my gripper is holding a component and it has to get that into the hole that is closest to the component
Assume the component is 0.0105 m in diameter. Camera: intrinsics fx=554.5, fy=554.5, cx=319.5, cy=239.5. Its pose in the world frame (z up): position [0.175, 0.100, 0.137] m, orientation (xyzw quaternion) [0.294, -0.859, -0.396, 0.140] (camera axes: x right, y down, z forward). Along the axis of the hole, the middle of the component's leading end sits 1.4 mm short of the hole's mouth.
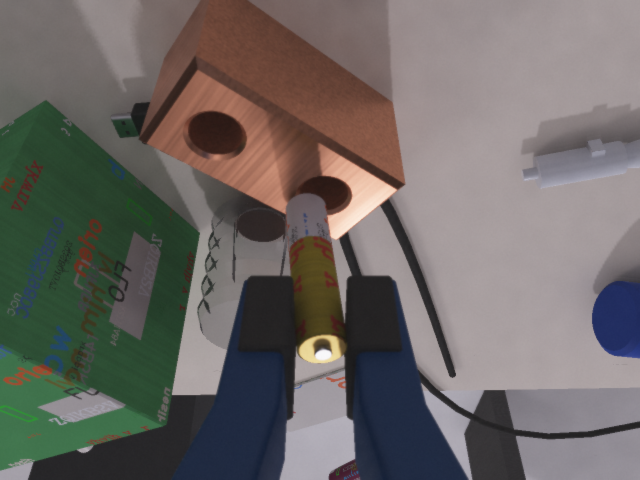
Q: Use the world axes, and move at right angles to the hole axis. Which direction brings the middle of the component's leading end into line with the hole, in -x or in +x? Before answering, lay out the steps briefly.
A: Move right ≈ 4.7 mm, along [-0.79, -0.61, 0.00]
Move away from the camera ≈ -2.9 mm, along [-0.61, 0.79, 0.00]
x: 4.7 × -0.79 + -2.9 × -0.61 = -1.9 mm
Answer: -x

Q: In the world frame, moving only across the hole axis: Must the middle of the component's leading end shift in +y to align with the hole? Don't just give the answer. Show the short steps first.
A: Move right ≈ 4.7 mm, along [-0.79, -0.61, 0.00]
Move away from the camera ≈ -2.9 mm, along [-0.61, 0.79, 0.00]
y: 4.7 × -0.61 + -2.9 × 0.79 = -5.2 mm
Answer: No

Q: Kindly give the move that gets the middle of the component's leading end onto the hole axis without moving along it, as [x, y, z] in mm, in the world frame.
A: [-1.9, -5.2, 0.0]

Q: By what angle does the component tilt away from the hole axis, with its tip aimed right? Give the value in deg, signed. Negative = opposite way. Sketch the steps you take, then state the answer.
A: Tip at [305, 208]
30 mm back along its center line: [316, 296]
If it were straight, that would be at [304, 305]
The difference has a component of 11.8 px right
At about 4.52 px/mm, that's 11.8 / 4.52 = 2.6 mm
Its back end leans asin(2.6 / 30) = 5° that way, so its tip points left
Answer: -5

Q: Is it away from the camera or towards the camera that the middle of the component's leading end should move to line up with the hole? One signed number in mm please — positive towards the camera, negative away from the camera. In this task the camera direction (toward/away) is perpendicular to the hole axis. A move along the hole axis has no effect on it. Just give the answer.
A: 2.9

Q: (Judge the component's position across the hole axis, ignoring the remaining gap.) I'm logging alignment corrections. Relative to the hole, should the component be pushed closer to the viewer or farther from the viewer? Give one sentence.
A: It should be pushed closer to the viewer.

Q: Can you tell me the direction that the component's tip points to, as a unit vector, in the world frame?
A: [0.01, 0.14, -0.99]

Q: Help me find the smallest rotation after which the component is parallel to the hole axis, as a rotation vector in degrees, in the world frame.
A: [-8, 0, 0]

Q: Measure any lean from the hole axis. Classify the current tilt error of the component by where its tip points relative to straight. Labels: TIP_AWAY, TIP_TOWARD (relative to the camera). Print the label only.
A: TIP_AWAY

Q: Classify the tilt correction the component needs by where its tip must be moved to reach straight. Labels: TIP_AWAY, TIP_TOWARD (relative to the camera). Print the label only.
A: TIP_TOWARD
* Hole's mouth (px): [323, 196]
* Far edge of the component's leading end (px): [306, 222]
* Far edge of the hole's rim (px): [323, 213]
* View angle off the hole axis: 45°
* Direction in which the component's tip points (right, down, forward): [-0.10, -0.69, 0.72]
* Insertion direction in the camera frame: [-0.01, -0.76, 0.65]
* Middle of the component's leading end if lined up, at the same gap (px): [324, 200]
